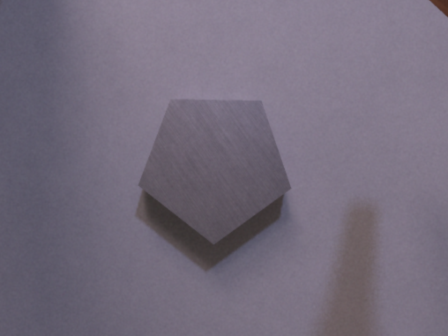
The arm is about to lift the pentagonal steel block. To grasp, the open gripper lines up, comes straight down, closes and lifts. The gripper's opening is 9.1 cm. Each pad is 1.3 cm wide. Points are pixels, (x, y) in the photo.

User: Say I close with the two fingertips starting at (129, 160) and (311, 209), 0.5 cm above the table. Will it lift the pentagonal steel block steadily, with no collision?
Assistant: Yes.
